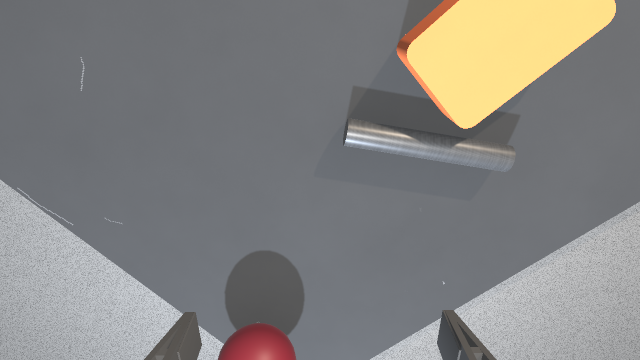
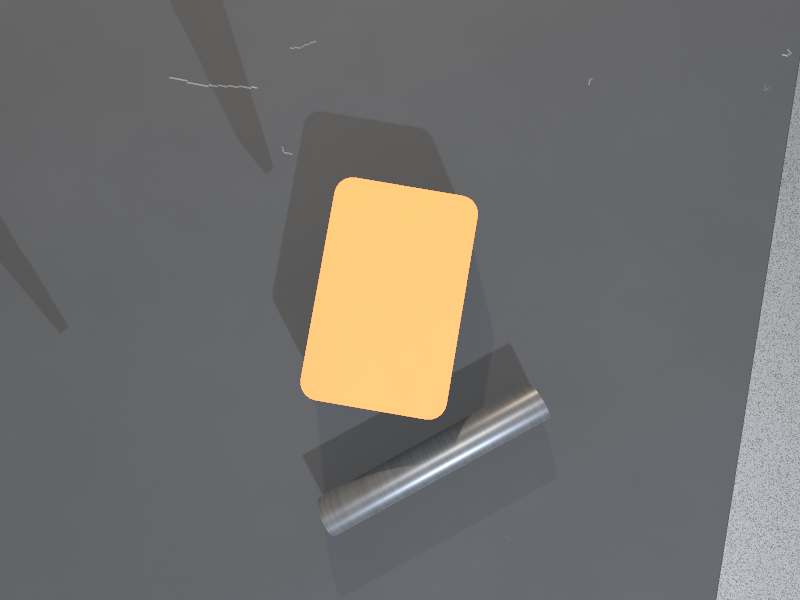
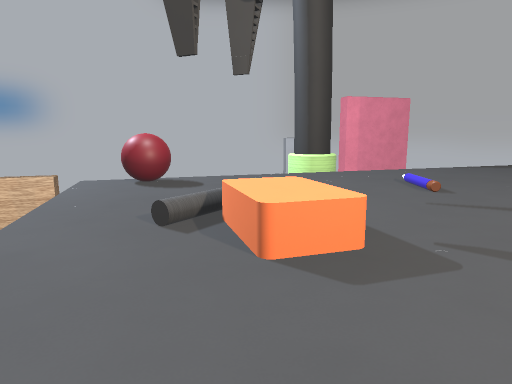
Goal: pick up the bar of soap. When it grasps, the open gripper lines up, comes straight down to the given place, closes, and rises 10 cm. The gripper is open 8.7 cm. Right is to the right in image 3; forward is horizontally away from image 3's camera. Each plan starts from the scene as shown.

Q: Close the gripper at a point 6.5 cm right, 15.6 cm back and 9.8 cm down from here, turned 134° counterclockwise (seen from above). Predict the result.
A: It's held firmly, and lifts cleanly.

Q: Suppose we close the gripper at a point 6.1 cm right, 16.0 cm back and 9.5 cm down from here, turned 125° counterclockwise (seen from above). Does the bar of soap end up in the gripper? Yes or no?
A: Yes

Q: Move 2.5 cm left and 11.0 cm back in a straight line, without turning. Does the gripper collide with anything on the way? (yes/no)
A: no
